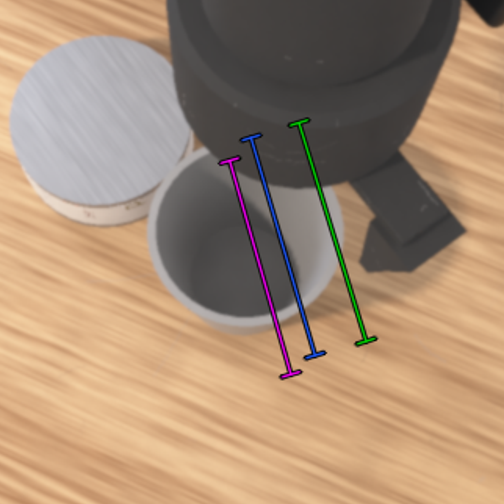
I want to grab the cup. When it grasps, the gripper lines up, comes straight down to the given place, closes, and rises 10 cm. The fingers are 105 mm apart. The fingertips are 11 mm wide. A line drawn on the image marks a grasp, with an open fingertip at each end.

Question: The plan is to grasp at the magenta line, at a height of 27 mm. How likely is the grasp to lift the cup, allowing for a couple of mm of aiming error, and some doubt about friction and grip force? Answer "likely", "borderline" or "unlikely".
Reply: likely
